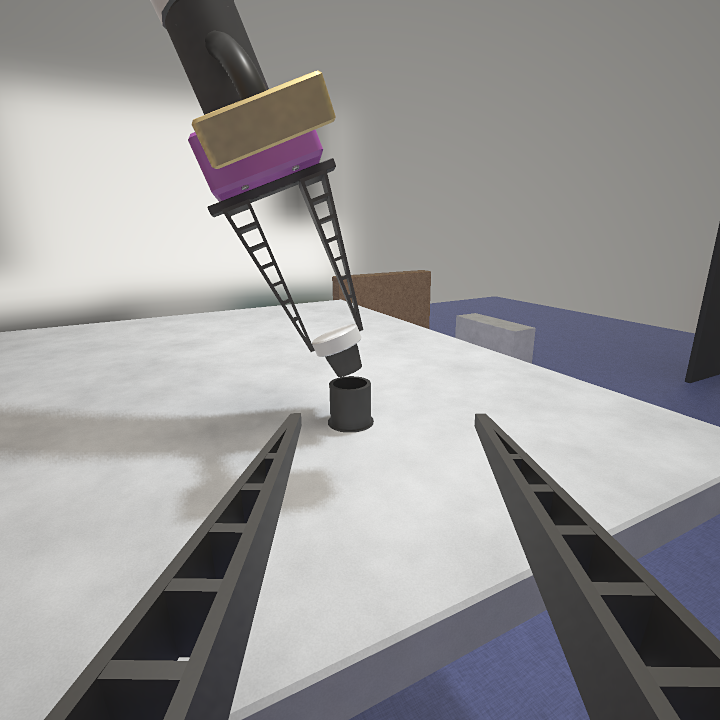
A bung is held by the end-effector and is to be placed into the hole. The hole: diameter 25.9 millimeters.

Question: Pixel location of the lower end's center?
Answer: (349, 370)

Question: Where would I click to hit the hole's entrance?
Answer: (349, 383)

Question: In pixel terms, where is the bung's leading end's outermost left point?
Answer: (337, 375)

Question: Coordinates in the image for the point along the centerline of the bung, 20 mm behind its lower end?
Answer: (339, 346)

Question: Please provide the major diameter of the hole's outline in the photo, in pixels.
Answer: 34

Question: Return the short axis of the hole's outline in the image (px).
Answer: 12

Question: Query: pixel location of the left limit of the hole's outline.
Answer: (332, 383)

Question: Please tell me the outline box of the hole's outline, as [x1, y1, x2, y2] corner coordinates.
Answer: [332, 377, 366, 389]

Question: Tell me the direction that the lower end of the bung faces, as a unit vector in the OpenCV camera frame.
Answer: [0.37, 0.90, 0.23]

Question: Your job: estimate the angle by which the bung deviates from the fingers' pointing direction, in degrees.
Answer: 0

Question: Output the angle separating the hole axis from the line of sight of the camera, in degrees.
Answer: 70

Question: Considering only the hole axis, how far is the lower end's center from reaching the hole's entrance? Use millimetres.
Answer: 10 mm

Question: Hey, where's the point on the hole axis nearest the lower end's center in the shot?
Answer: (349, 370)

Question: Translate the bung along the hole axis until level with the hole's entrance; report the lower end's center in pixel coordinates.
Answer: (349, 383)

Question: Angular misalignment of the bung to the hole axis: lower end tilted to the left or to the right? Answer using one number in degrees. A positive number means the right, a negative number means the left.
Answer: 21

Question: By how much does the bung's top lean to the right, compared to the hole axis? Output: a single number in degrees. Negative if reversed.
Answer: -21

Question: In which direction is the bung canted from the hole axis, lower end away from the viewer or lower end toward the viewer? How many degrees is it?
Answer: 4° toward

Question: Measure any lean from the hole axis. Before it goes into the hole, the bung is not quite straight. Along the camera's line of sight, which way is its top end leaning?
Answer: Away from the camera
